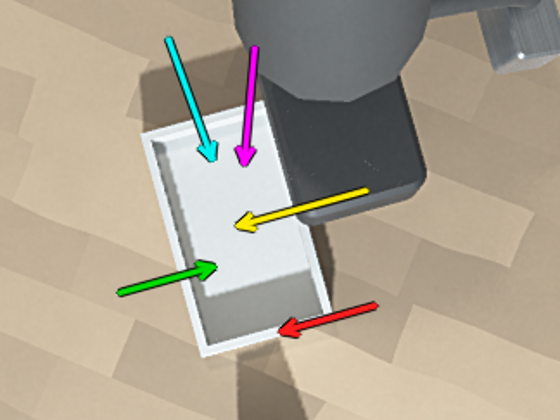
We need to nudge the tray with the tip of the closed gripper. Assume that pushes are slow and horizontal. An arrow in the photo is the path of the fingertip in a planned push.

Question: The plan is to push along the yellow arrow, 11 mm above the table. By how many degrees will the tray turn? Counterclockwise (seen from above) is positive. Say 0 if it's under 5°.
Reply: 0
